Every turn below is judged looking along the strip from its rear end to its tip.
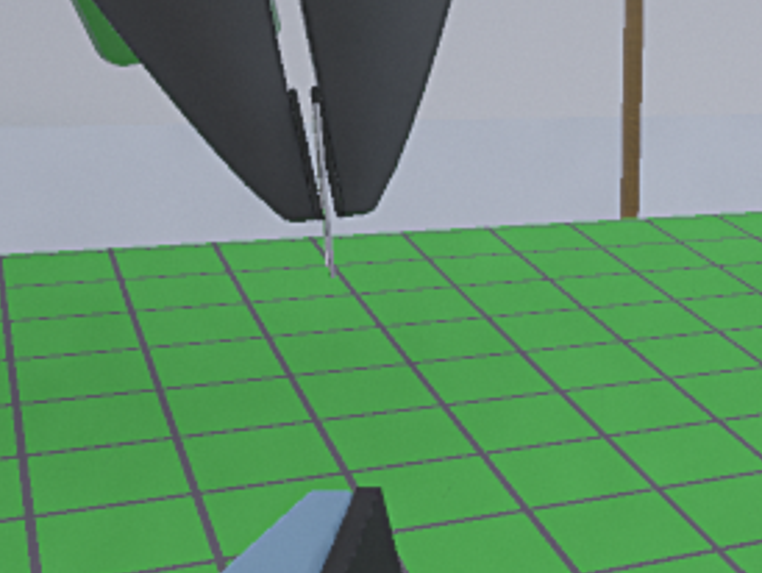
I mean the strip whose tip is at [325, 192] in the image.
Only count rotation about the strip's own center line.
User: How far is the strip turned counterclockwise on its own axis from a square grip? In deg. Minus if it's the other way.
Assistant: 6
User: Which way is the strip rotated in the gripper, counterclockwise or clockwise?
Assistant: counterclockwise
